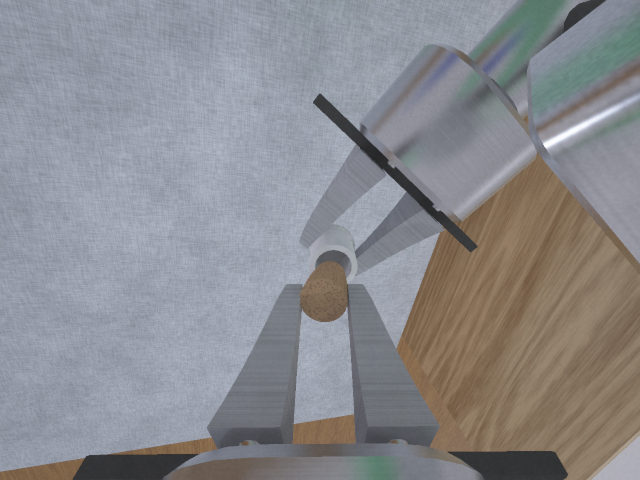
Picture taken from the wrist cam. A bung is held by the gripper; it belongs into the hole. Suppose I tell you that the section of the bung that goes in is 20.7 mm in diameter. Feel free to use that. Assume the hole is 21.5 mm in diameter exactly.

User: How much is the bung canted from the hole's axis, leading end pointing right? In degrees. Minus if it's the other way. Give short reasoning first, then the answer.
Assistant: Leading end at (330, 275)
20 mm back along its center line: (325, 292)
If it were straight, that would be at (330, 295)
The difference has a component of 5.2 px left
At about 2.08 px/mm, that's 5.2 / 2.08 = 2.5 mm
Its back end leans asin(2.5 / 20) = 7° that way, so its leading end points right
Final answer: 7
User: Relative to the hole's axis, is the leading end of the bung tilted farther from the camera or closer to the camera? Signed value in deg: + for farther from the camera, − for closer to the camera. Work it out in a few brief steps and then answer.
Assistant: If it were straight, the bung would be seen about 29° from end-on
It's seen about 25° from end-on
Its back end leans 29 - 25 = 4° closer to the camera, so its leading end points farther from the camera
Final answer: 4
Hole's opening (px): (333, 267)
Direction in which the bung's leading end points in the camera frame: [0.12, -0.28, 0.95]
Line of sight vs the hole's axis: 27°
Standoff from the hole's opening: 9.7 mm
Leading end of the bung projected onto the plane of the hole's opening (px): (330, 267)
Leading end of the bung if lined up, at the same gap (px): (333, 275)
